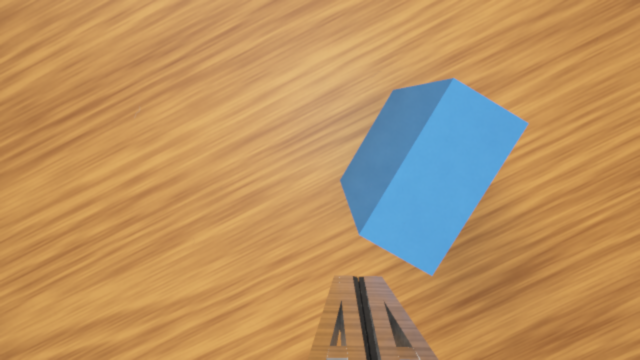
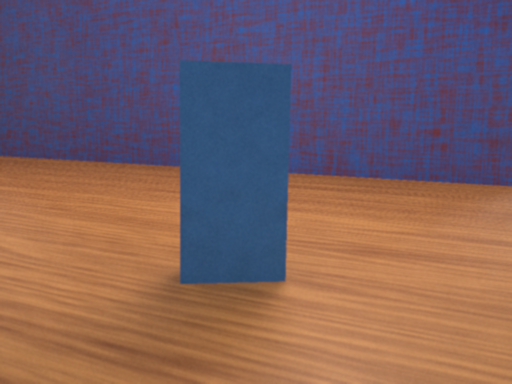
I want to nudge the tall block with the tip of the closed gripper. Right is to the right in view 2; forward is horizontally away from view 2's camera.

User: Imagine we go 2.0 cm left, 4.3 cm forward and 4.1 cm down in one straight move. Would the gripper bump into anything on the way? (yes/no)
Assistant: no
